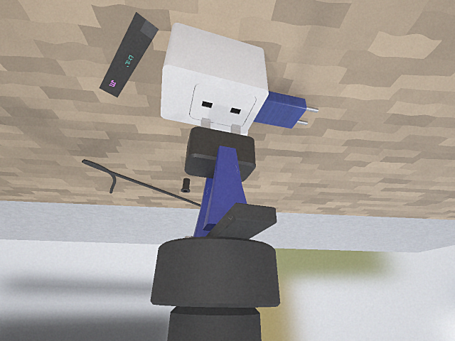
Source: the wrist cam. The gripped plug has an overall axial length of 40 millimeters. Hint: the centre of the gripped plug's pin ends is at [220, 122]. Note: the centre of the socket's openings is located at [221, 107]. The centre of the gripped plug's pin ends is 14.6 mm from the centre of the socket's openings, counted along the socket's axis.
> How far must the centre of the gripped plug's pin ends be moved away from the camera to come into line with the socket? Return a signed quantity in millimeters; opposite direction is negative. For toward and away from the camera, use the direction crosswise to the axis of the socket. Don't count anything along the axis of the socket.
0
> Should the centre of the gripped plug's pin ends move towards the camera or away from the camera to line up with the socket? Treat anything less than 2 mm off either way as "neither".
neither
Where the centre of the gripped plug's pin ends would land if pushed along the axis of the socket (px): [221, 107]
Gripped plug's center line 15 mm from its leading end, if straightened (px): [220, 139]
